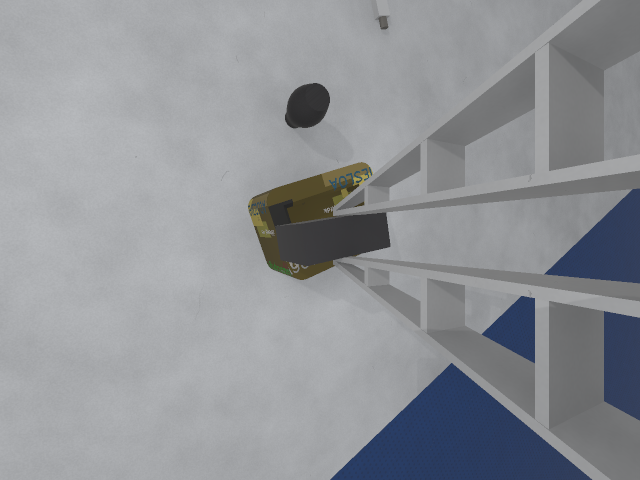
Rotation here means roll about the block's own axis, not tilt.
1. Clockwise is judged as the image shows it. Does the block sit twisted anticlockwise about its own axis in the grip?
yes
